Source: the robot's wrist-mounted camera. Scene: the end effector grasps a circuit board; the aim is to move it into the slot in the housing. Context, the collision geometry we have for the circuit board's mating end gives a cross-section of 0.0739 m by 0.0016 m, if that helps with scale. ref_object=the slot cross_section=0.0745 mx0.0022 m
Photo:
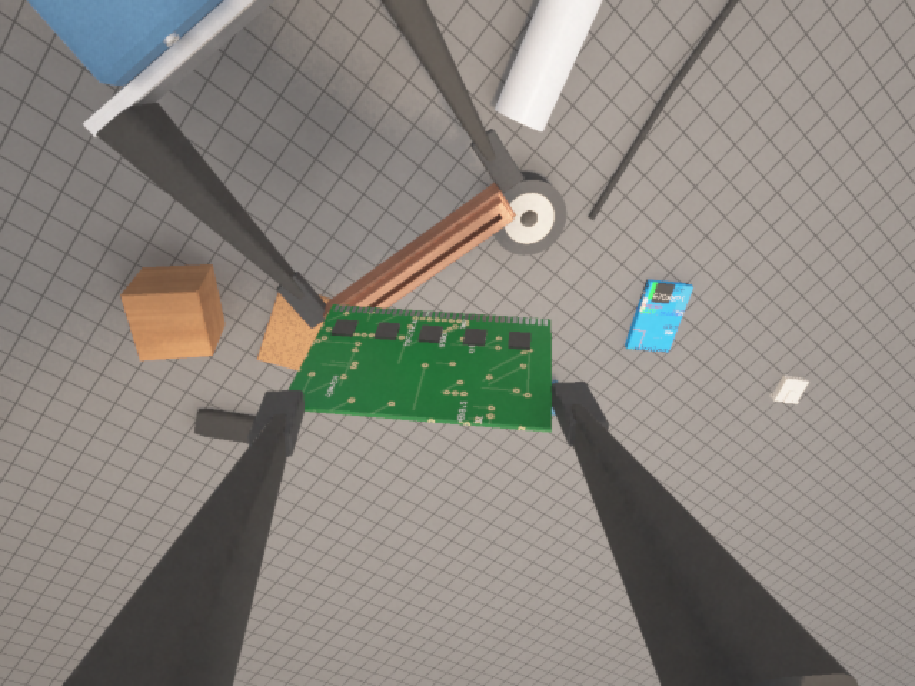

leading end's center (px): [440, 313]
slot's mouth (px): [417, 274]
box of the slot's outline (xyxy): [339, 214, 500, 329]
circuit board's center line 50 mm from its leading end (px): [413, 416]
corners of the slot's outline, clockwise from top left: [339, 325], [497, 214], [500, 219], [343, 329]
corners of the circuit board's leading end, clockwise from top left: [337, 304], [546, 318], [546, 322], [338, 308]
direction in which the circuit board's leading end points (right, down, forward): [0.12, -0.60, 0.79]
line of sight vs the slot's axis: 19°
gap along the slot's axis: 26.9 mm
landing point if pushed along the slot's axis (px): [435, 285]

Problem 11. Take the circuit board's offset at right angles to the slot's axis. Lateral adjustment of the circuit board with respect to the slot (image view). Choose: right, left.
Left

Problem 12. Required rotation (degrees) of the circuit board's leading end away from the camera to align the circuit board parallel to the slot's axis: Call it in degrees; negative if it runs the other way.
10

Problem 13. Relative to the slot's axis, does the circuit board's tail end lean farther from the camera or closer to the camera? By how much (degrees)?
farther, 10°

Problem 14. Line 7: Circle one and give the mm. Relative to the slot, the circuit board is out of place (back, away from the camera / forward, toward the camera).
Back, away from the camera, 5.3 mm

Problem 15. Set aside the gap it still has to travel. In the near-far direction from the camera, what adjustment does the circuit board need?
Move it nearer the camera.

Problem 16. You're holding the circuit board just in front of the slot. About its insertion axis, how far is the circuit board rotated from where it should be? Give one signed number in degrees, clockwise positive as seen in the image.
+35°

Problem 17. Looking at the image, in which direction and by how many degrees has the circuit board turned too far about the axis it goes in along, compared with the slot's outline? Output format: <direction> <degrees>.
clockwise 35

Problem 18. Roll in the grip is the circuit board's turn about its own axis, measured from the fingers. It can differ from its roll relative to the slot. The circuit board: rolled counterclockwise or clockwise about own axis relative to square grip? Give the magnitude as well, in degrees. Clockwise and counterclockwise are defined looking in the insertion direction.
counterclockwise, 2°

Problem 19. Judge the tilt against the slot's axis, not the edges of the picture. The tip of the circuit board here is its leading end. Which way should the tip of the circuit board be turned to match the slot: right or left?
Left

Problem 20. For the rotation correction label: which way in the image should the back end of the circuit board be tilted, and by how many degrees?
Right, 13°
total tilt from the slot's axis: 16°
